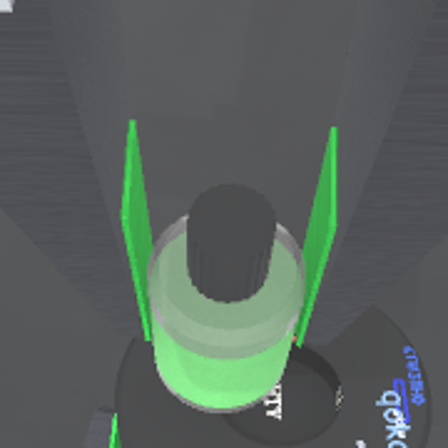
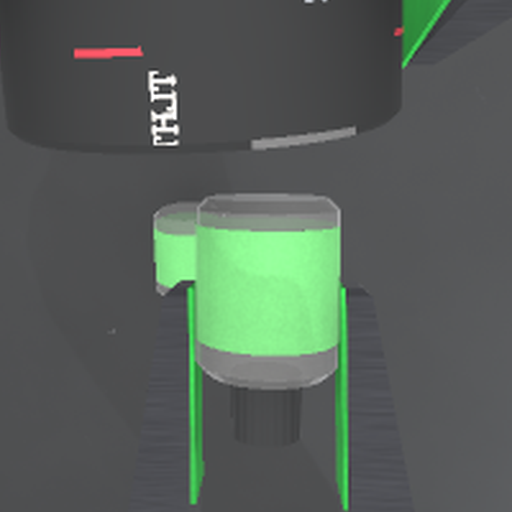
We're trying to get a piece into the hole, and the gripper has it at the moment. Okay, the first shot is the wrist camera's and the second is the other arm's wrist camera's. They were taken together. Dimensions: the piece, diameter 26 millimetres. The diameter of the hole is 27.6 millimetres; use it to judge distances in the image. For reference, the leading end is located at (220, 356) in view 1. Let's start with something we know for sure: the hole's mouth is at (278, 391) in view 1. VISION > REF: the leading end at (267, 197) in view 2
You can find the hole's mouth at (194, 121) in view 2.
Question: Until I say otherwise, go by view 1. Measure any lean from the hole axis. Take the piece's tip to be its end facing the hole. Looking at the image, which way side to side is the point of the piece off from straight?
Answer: Left
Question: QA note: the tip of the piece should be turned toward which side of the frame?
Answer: Right
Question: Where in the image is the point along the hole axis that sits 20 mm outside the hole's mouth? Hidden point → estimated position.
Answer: (287, 334)
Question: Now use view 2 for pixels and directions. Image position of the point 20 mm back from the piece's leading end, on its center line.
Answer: (266, 305)
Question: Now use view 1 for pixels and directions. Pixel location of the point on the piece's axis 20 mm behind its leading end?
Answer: (224, 306)
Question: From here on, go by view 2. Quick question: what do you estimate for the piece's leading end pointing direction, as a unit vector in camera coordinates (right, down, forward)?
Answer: [0.00, -1.00, -0.07]
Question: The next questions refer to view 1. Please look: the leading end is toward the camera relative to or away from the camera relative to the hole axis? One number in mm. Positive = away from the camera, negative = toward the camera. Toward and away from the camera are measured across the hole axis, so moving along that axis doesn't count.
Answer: -2.3
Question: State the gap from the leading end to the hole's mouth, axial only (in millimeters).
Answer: 14.3 mm
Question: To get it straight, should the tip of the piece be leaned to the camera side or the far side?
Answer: Lean it 10° to the camera side.
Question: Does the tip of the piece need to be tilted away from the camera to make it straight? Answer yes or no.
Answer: no
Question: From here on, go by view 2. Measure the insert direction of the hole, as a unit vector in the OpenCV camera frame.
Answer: [-0.06, -0.97, -0.24]
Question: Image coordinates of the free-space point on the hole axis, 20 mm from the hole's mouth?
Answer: (199, 226)
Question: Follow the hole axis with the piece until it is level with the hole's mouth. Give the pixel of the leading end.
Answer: (265, 119)
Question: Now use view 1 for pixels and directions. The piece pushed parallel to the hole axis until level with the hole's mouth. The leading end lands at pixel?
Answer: (219, 395)
